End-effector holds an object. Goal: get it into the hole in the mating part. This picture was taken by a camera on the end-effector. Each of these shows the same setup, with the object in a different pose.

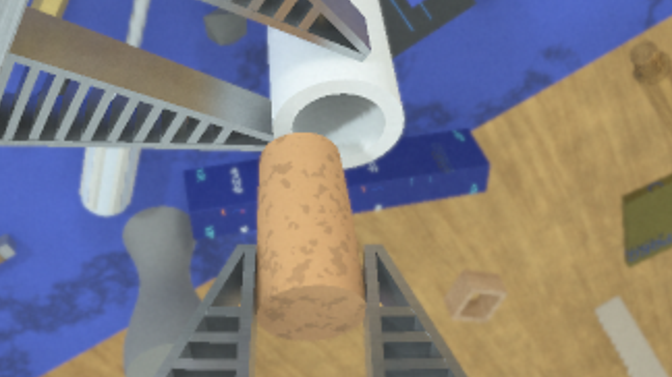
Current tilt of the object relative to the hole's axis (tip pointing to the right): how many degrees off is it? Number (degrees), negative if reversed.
1
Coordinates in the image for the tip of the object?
(300, 159)

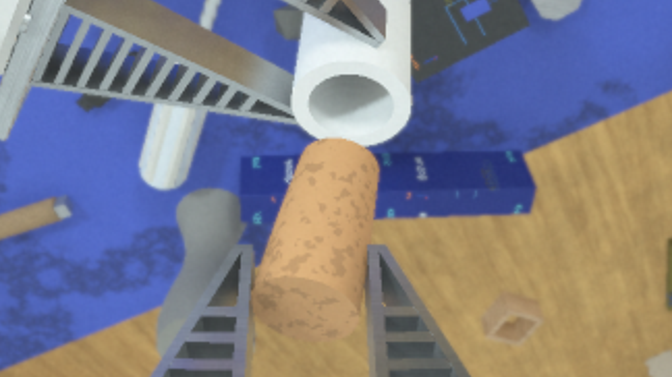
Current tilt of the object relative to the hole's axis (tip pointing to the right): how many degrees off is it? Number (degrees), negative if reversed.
7
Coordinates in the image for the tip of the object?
(339, 167)

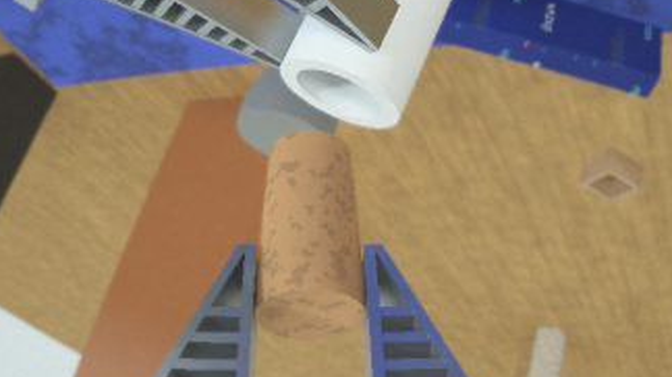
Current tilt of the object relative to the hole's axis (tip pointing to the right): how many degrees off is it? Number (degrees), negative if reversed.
-19
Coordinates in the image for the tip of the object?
(310, 156)

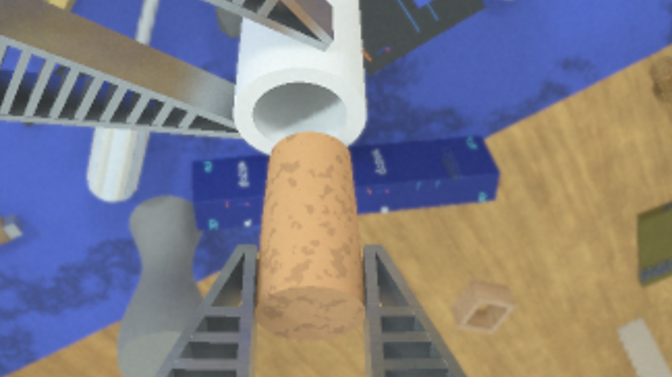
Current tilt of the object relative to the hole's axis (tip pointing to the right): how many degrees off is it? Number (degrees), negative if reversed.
0
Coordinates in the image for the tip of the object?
(310, 159)

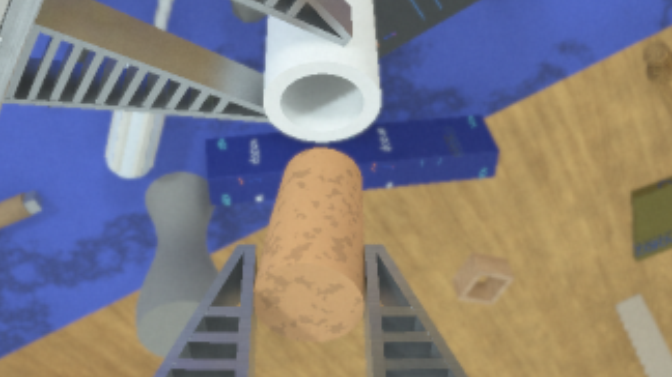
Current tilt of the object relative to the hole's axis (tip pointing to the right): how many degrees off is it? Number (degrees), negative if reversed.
5
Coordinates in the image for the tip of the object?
(322, 180)

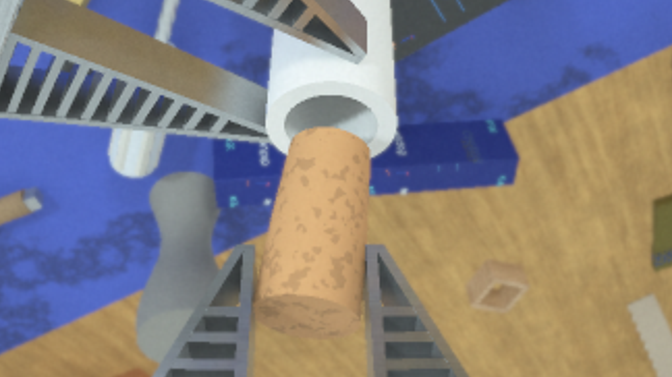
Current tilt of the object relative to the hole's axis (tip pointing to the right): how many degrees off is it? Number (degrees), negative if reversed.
6
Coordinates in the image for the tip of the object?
(330, 151)

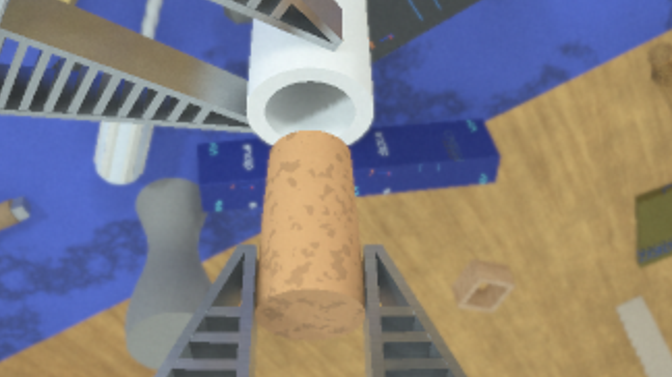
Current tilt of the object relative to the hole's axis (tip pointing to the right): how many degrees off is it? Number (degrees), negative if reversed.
0
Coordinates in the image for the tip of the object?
(310, 156)

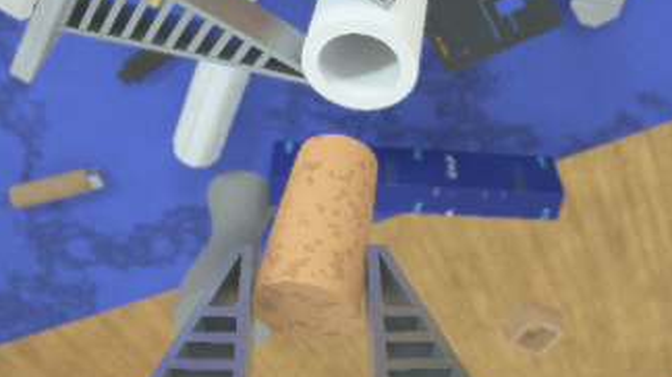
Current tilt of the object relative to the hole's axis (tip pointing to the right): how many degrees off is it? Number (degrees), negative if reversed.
0
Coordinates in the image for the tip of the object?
(337, 162)
